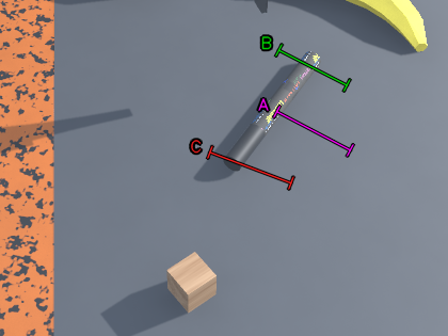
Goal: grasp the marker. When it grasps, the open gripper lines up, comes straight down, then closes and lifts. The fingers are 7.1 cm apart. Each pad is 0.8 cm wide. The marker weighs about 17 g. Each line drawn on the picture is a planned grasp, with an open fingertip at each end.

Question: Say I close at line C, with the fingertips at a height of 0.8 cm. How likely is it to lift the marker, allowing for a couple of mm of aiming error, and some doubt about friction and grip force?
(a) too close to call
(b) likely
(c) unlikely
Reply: b
